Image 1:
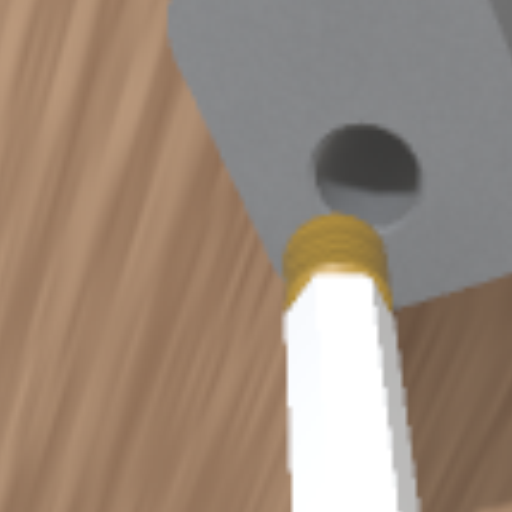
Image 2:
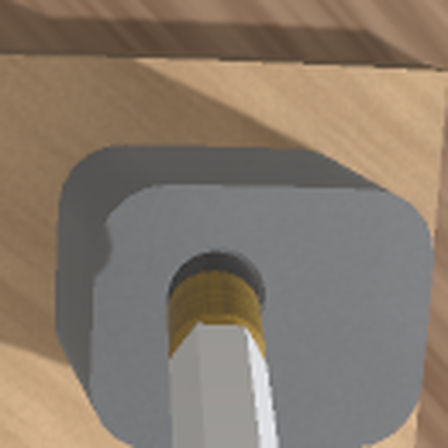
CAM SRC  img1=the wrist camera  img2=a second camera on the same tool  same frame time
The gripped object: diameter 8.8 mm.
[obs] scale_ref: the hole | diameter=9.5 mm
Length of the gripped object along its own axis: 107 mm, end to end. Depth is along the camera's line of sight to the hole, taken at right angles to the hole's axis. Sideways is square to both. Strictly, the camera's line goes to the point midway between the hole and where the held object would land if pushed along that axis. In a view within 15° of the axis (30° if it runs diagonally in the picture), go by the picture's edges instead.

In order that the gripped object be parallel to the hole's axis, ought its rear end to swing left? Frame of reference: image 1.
yes
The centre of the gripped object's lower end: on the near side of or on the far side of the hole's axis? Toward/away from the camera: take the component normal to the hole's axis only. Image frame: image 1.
far side
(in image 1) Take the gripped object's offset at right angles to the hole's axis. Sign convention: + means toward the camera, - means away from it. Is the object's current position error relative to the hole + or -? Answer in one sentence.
The error is -.
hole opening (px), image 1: [365, 180]
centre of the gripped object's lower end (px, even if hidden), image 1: [334, 255]
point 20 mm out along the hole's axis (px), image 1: [306, 275]
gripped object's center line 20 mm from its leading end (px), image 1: [344, 377]
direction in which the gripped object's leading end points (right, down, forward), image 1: [-0.02, -0.57, 0.82]
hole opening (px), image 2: [214, 298]
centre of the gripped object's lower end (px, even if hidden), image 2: [213, 307]
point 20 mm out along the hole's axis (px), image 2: [263, 350]
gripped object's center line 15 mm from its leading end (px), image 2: [220, 385]
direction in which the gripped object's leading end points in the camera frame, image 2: [-0.02, -0.57, 0.82]
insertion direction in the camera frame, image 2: [-0.20, -0.35, 0.91]
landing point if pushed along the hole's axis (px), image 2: [191, 284]
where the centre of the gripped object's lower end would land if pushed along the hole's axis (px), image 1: [361, 210]
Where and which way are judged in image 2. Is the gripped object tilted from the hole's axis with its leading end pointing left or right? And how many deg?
10 deg right
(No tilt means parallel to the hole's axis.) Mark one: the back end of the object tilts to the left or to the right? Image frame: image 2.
left
